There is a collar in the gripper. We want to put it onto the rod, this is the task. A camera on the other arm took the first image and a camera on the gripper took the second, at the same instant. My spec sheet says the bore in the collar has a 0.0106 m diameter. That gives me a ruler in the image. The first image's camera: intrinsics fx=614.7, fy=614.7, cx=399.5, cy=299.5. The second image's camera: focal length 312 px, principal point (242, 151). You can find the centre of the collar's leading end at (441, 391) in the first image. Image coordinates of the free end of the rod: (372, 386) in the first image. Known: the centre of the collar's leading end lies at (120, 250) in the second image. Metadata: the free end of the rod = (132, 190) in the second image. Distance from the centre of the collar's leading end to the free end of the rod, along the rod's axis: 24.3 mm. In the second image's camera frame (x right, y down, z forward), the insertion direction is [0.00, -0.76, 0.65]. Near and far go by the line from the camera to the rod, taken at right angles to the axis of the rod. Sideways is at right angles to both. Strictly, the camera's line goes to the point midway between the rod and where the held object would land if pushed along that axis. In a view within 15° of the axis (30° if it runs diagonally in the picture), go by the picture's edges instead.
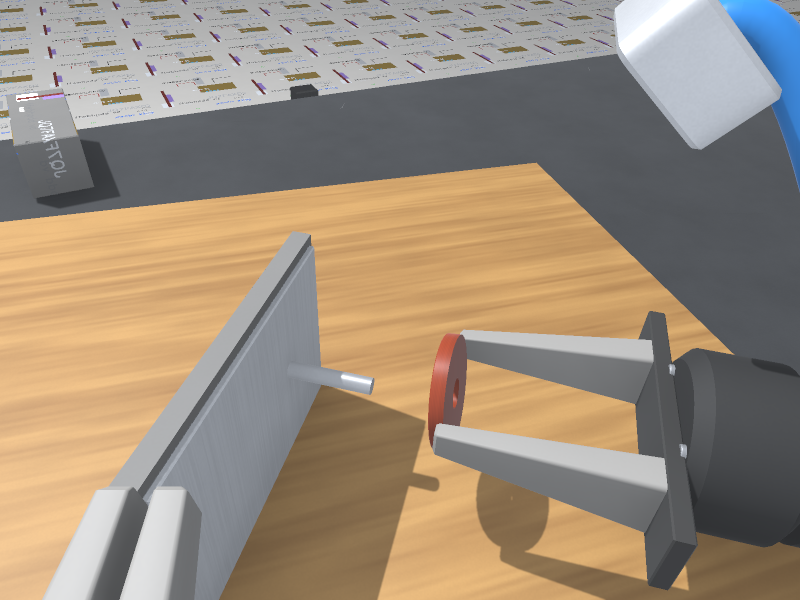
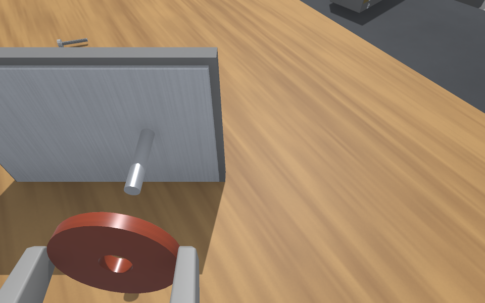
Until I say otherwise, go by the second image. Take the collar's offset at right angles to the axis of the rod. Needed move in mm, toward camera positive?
-3.0 mm
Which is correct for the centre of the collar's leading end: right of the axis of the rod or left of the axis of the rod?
right
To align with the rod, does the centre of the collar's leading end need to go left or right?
left
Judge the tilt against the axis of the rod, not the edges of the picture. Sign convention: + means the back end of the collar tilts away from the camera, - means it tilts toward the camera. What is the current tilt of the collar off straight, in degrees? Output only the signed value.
-7
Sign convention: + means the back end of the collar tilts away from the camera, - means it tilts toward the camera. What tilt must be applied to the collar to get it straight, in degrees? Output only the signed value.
+7
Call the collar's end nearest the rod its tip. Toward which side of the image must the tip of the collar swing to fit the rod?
Left
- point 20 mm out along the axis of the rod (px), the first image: (427, 398)
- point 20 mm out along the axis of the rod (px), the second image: (118, 240)
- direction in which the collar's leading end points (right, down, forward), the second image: [0.03, -0.66, 0.75]
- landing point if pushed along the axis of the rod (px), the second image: (137, 187)
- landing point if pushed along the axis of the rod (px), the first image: (374, 377)
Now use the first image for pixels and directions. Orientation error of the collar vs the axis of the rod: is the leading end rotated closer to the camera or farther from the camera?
farther
